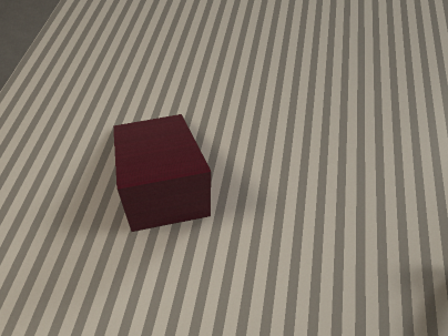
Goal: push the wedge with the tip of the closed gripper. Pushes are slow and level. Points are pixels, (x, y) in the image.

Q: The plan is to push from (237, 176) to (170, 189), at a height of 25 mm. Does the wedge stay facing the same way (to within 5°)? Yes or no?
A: No
